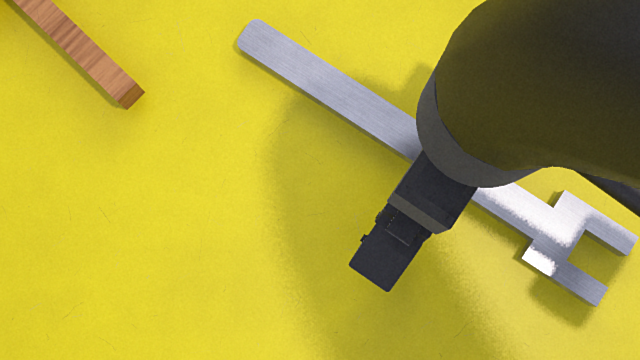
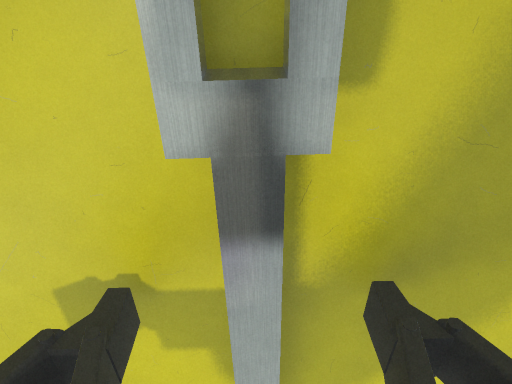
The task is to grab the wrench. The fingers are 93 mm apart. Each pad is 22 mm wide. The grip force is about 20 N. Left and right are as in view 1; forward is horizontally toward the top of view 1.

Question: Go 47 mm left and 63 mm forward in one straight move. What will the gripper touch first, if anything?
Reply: Nothing
